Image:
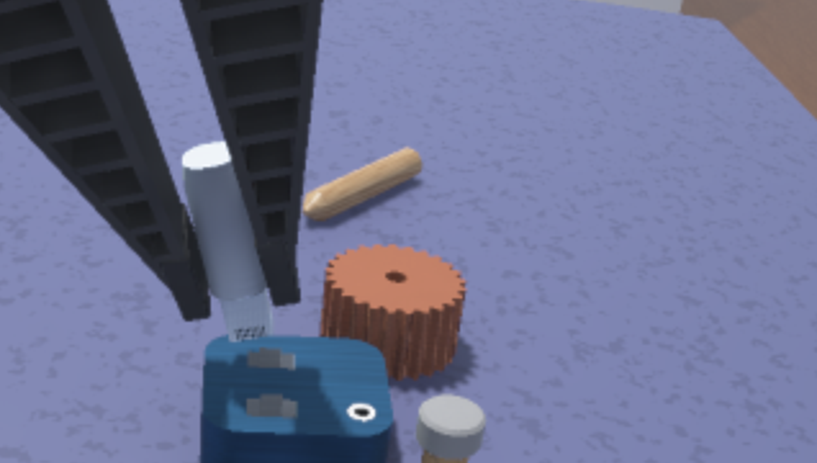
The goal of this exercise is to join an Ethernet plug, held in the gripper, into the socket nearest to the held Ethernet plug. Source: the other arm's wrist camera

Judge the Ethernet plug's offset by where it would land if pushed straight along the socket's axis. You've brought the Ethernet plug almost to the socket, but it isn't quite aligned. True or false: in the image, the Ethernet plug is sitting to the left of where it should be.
True
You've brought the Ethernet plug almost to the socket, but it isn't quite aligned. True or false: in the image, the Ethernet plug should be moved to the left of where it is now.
False
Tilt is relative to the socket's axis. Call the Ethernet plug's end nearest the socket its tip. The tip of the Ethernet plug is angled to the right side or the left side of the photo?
It is angled to the right side.
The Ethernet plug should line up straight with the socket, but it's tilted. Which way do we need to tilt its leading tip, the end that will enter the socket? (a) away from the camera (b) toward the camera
b
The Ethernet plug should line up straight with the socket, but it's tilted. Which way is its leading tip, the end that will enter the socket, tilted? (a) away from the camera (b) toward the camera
a
